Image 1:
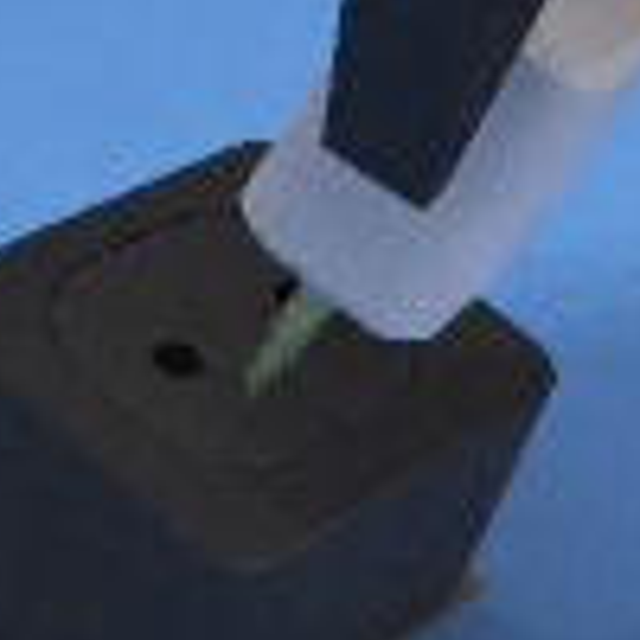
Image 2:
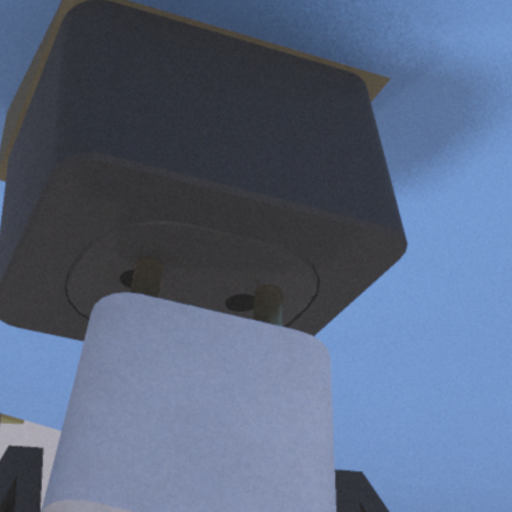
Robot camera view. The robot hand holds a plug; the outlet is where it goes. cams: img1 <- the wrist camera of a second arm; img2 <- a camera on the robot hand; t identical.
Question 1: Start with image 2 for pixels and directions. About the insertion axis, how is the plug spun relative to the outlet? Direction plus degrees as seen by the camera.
CCW 13°
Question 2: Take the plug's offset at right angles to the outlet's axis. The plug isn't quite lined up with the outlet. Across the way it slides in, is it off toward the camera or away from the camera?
toward
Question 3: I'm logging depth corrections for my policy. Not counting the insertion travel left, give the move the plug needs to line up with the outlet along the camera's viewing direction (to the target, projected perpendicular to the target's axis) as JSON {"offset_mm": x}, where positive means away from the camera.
{"offset_mm": 6.6}
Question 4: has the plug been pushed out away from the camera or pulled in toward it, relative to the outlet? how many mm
pulled in toward the camera, 6.6 mm
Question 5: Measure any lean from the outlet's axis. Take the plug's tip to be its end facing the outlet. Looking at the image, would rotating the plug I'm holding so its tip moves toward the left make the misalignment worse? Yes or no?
No
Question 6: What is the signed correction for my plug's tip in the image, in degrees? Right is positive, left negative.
-7°
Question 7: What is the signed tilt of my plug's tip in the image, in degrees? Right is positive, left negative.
7°
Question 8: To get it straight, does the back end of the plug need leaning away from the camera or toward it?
Away from the camera
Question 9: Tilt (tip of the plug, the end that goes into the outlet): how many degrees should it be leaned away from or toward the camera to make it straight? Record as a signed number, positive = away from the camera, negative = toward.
-11°
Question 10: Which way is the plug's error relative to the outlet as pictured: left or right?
Right
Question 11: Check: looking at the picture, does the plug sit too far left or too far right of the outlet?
Too far right
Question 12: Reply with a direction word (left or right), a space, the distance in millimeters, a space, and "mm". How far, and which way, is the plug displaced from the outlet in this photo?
right 3.2 mm
